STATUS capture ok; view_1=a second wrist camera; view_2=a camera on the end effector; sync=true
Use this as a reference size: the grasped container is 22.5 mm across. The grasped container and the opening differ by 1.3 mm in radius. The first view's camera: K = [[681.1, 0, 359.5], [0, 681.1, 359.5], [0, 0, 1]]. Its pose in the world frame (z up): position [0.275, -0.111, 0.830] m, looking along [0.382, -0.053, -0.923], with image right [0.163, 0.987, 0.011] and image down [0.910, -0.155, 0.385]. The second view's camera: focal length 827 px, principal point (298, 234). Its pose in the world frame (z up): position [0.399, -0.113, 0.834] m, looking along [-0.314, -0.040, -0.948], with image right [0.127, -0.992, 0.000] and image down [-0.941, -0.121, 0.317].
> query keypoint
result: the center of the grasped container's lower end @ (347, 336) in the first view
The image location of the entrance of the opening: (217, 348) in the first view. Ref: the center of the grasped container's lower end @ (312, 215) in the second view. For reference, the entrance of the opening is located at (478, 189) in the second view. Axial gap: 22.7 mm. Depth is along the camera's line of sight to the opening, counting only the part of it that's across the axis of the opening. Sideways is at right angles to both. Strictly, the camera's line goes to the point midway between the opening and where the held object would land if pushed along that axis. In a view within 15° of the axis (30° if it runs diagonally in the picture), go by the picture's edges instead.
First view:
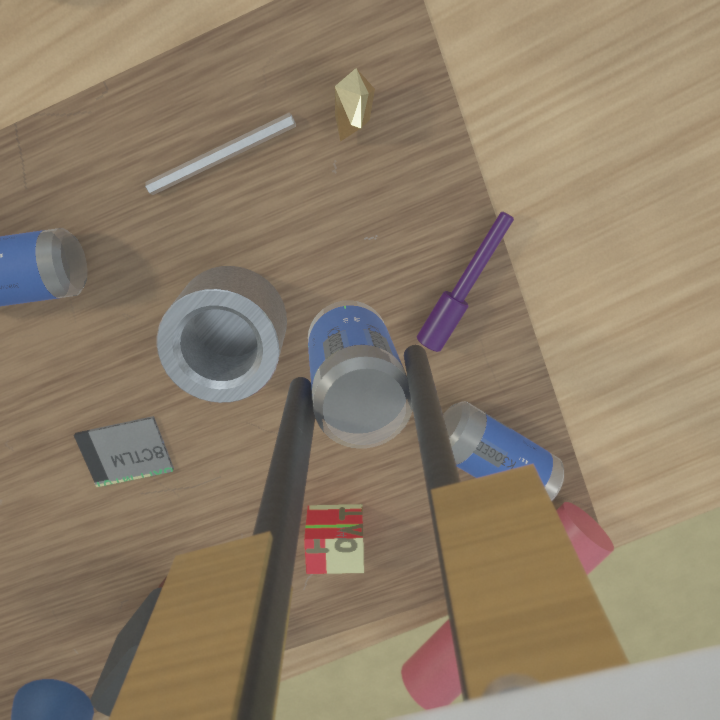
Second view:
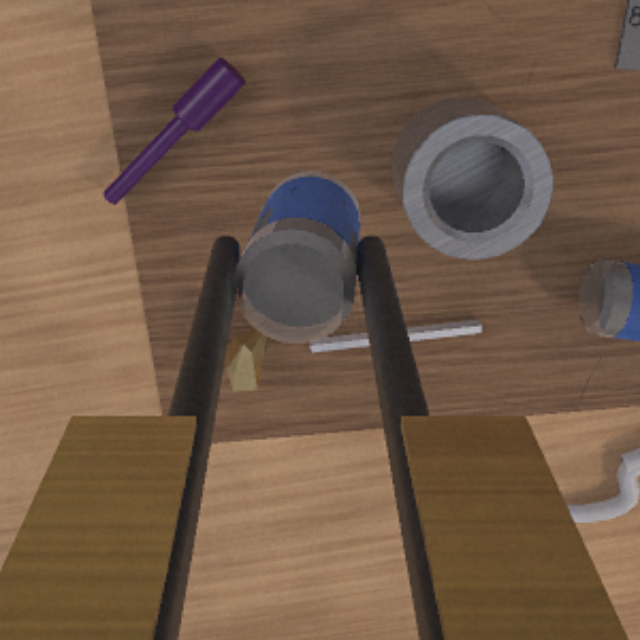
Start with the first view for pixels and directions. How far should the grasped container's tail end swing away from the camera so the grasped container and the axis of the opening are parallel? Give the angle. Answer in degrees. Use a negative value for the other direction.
3
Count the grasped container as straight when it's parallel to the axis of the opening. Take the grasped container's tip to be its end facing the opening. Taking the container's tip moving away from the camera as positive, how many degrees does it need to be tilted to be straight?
-3°
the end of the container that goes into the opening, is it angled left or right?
left
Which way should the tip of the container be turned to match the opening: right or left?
Right
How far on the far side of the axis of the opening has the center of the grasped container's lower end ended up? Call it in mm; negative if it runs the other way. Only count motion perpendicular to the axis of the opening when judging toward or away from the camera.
-24.1
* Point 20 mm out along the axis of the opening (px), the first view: (205, 373)
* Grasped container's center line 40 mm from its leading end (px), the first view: (361, 393)
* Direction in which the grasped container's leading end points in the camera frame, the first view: [-0.10, -0.36, 0.93]
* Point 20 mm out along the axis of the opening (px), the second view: (495, 212)
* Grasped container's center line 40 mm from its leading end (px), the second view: (296, 276)
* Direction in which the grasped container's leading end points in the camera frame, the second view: [0.09, -0.31, 0.95]
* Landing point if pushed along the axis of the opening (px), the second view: (311, 189)
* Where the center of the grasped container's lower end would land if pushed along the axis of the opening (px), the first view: (347, 311)
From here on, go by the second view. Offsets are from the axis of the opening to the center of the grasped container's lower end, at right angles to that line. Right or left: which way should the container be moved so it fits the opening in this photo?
right
